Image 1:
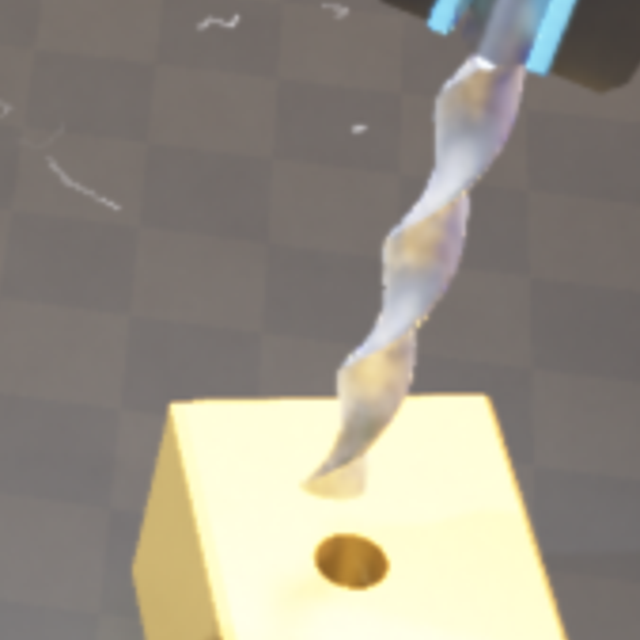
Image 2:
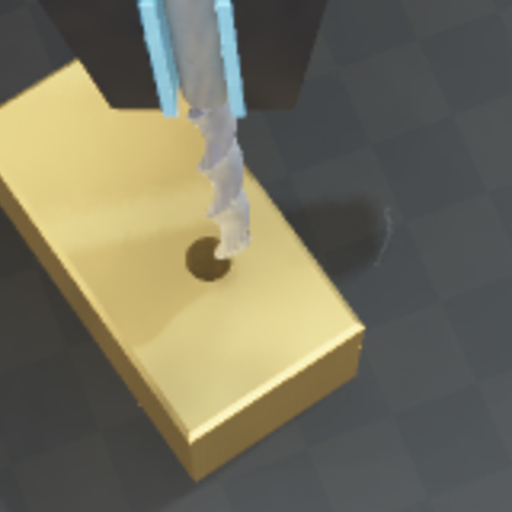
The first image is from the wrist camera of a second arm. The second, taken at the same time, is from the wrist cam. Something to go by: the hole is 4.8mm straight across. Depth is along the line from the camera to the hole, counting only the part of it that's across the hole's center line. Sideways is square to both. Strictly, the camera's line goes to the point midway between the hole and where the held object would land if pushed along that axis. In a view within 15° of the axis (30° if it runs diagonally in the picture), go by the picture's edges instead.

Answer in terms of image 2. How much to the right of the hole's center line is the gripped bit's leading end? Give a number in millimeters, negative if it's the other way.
2.5

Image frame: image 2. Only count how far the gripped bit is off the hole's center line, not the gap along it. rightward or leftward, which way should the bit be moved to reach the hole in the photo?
leftward

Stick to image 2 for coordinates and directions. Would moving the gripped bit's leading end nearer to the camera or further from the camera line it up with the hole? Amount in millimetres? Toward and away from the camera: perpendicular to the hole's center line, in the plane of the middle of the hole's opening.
further, 0.6 mm

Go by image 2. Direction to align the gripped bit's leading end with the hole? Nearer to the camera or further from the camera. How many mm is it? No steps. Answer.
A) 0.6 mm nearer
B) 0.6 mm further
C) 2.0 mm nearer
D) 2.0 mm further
B

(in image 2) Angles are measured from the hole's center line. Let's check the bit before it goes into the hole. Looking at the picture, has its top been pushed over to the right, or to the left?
Left

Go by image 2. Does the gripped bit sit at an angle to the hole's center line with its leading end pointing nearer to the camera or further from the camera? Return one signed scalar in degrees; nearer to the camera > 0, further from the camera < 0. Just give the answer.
0

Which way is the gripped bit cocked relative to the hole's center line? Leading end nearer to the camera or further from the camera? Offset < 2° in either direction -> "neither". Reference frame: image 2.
neither
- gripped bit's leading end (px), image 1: (332, 488)
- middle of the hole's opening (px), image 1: (351, 561)
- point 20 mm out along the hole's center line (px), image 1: (425, 333)
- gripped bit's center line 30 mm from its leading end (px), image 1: (470, 122)
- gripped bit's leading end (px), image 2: (233, 246)
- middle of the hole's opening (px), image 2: (208, 259)
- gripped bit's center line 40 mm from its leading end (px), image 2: (202, 61)
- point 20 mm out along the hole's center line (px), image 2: (202, 182)
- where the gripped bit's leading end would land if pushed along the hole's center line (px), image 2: (233, 263)
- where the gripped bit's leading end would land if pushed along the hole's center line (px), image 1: (316, 540)

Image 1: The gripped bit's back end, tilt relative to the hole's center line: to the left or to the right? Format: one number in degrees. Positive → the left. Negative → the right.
-3

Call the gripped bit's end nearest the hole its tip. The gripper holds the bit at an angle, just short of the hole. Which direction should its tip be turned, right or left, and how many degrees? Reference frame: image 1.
Right, 3 degrees
